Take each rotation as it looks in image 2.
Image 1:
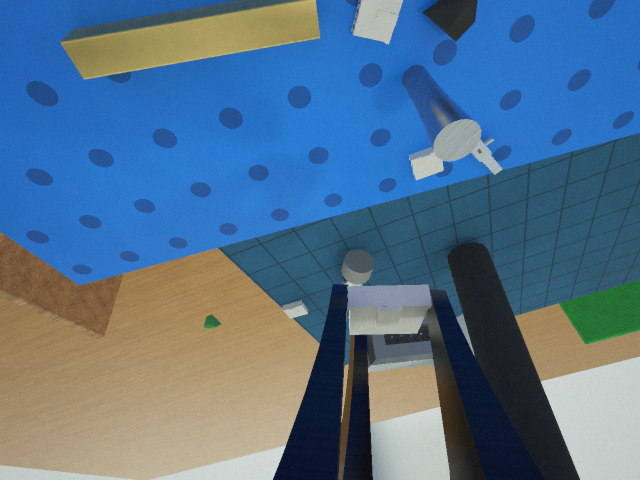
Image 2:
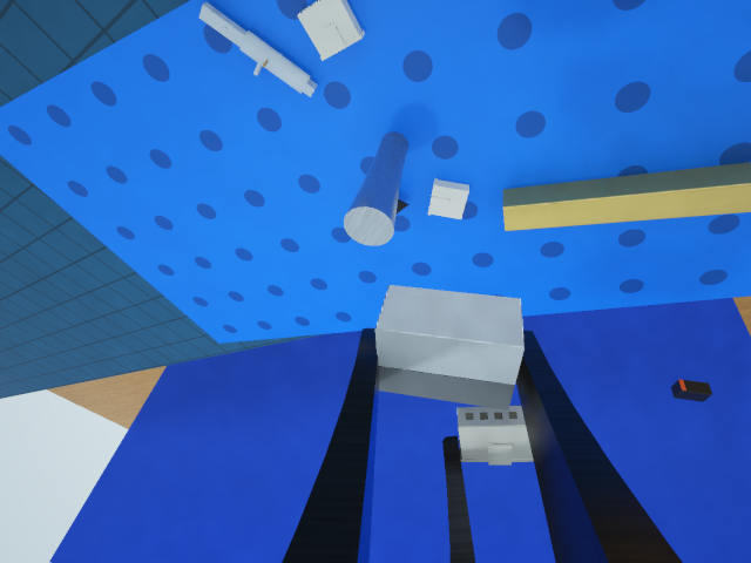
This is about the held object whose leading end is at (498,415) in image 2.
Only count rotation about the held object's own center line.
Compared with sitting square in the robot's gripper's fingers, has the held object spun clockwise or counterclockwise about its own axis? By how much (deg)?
clockwise, 5°
